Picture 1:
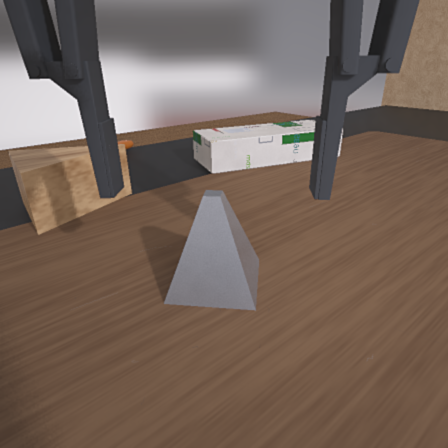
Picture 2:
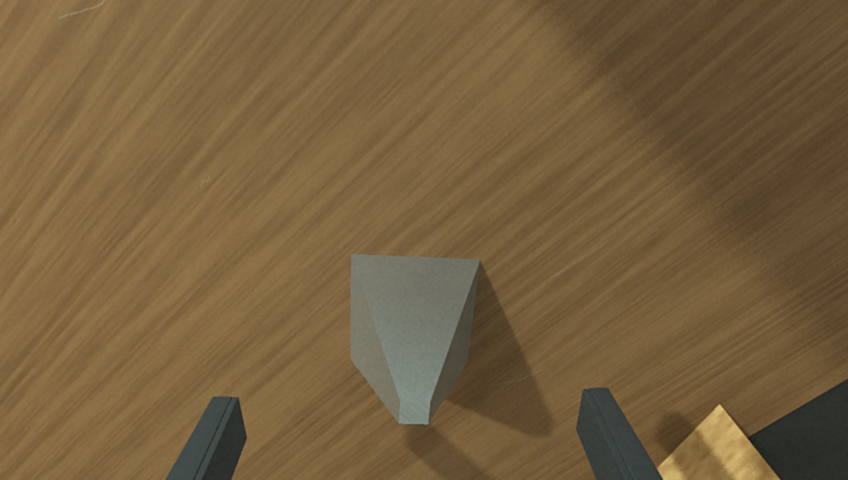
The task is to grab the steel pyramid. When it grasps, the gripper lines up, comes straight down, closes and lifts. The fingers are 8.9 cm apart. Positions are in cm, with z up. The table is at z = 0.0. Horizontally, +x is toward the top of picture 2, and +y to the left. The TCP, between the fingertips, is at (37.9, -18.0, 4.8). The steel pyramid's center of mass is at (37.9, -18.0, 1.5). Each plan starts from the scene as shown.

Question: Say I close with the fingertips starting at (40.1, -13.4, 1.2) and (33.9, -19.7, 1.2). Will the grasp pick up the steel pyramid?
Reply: No.

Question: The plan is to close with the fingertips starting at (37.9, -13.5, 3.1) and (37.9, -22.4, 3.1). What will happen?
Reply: It's held firmly, and lifts cleanly.

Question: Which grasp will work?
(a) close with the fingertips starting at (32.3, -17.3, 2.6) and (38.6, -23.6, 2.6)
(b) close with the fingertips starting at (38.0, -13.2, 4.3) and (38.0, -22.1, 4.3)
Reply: (b)

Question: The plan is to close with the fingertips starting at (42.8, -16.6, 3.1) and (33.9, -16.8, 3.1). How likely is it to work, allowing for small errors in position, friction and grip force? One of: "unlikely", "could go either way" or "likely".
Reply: could go either way

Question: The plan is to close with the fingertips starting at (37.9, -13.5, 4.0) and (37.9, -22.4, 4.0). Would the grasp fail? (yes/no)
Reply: no
